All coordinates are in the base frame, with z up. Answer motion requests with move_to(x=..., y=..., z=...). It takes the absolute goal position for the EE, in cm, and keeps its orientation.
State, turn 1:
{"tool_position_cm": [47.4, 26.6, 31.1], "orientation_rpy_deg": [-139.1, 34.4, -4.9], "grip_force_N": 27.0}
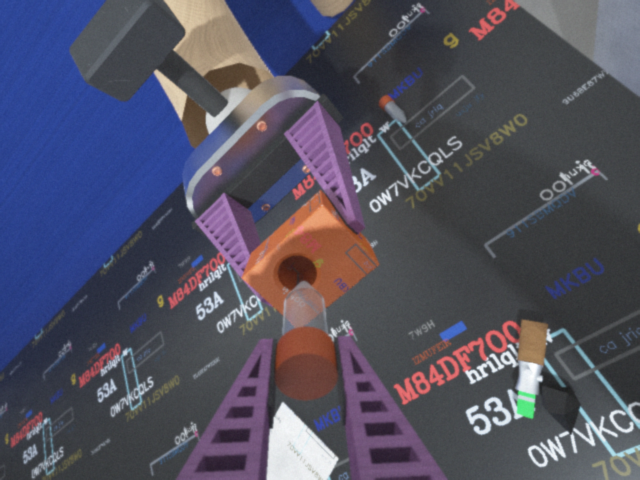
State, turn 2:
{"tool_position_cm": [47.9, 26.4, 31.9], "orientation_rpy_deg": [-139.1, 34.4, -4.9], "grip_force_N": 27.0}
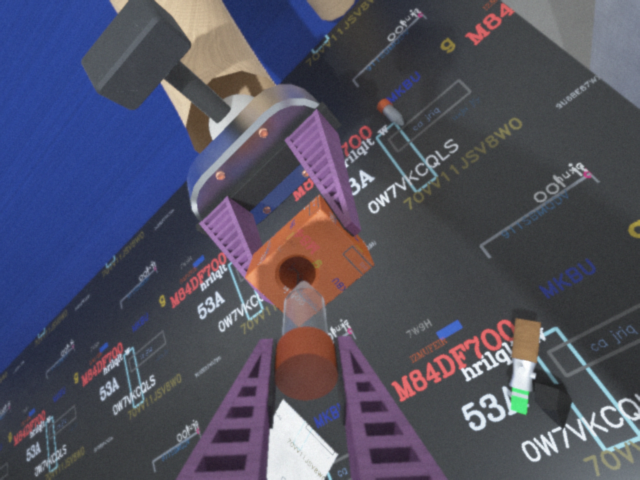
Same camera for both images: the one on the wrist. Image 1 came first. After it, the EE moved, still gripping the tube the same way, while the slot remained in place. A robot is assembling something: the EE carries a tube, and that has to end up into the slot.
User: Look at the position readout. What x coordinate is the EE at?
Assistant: 47.9
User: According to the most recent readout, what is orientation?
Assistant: [-139.1, 34.4, -4.9]
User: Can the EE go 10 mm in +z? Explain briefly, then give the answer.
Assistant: Now at [47.9, 26.4, 31.9]
Move by [0.0, 0.0, 1.0]
x: 47.9 + 0.0 = 47.9
y: 26.4 + 0.0 = 26.4
z: 31.9 + 1.0 = 32.9
Final answer: move_to(x=47.9, y=26.4, z=32.9)
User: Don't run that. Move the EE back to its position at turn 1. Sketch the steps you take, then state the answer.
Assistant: Now at [47.9, 26.4, 31.9]
Move by [-0.5, 0.2, -0.8]
x: 47.9 - 0.5 = 47.4
y: 26.4 + 0.2 = 26.6
z: 31.9 - 0.8 = 31.1
Final answer: move_to(x=47.4, y=26.6, z=31.1)
